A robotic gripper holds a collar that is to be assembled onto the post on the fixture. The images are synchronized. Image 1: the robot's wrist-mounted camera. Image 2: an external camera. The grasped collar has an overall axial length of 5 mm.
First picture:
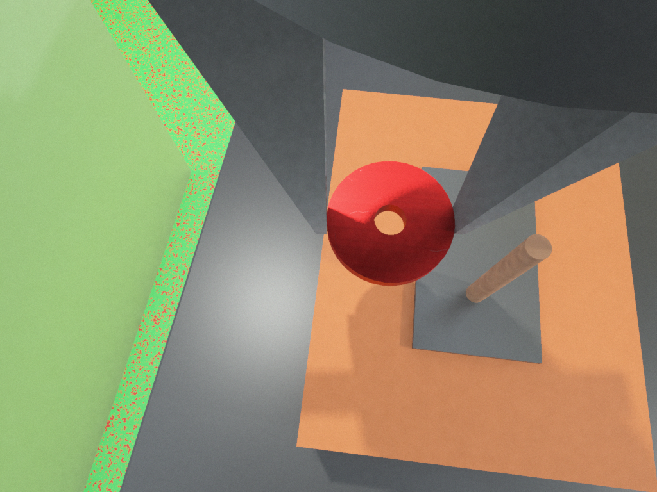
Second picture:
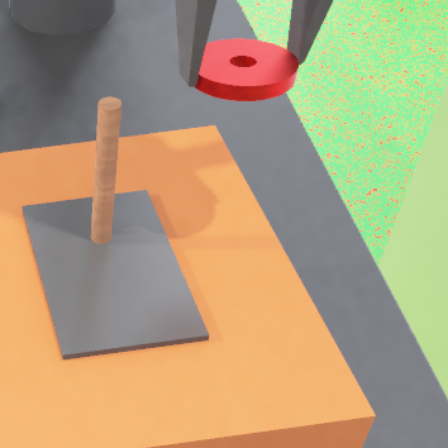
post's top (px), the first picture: (538, 246)
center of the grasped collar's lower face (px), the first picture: (388, 225)
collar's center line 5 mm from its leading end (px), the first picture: (390, 220)
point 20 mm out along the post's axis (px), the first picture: (574, 220)
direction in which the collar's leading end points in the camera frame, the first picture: [0.03, 0.26, 0.97]
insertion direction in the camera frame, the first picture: [0.00, 0.34, 0.94]
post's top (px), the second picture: (110, 103)
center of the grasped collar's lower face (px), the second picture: (240, 76)
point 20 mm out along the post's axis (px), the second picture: (113, 49)
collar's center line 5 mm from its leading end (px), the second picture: (242, 62)
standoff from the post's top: 3.8 mm
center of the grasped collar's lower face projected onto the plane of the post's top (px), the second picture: (238, 86)
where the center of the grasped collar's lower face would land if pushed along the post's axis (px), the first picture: (386, 230)
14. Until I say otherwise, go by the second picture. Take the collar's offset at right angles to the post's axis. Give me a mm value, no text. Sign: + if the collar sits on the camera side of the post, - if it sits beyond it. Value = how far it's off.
-15.1
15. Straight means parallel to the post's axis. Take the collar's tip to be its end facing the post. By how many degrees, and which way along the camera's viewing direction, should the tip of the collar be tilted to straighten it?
5° away from the camera
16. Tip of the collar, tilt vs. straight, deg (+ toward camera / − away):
5°
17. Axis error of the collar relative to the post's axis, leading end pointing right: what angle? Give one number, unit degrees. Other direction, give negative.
1
